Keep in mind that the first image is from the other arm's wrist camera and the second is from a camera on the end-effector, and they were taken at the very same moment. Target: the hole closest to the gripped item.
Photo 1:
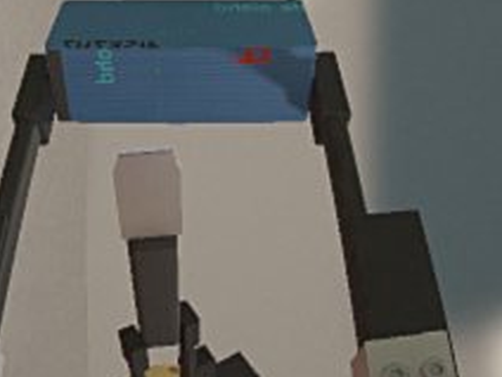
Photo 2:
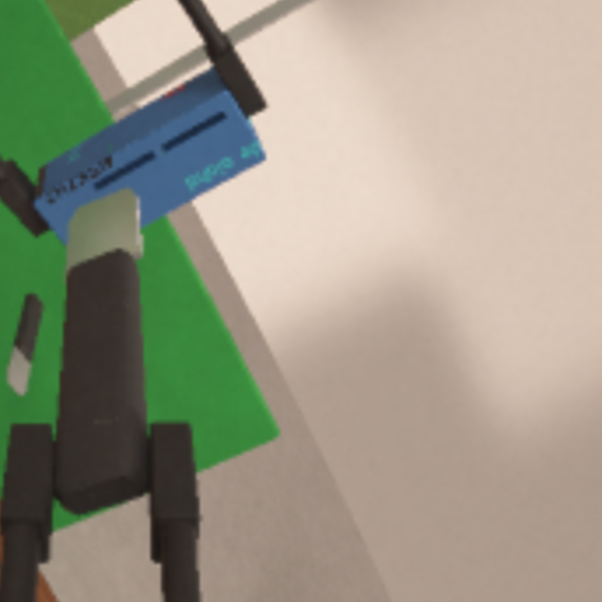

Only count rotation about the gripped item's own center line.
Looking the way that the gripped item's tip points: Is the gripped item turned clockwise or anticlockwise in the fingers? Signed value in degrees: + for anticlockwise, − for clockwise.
23.3
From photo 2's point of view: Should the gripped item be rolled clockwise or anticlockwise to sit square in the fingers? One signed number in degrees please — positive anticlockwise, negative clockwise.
-23.3
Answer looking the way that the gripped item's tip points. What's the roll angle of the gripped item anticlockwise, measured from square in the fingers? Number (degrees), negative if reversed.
23.3
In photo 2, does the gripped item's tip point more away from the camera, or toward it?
Away
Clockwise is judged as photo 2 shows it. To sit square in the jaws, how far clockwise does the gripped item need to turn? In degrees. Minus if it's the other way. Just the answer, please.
23.3
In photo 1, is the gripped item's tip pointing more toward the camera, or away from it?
Toward
